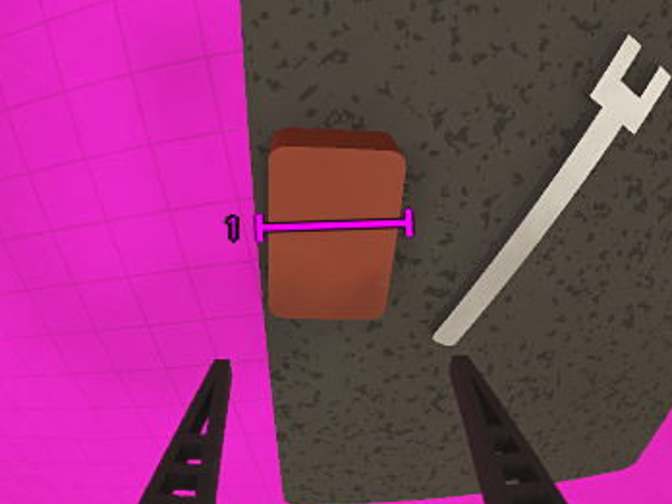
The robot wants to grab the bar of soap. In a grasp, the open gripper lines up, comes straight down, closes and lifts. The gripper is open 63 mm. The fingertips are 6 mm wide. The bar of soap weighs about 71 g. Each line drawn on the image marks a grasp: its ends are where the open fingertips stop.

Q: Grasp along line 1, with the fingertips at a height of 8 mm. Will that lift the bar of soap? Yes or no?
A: Yes
